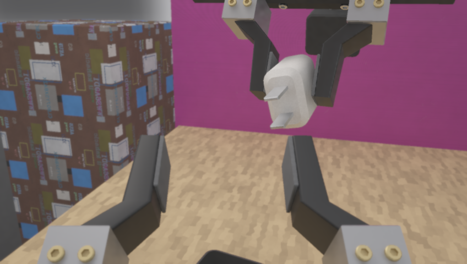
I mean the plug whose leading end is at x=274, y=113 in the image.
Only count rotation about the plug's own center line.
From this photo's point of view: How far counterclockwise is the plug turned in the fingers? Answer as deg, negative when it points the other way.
13
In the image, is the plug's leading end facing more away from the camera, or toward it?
Toward
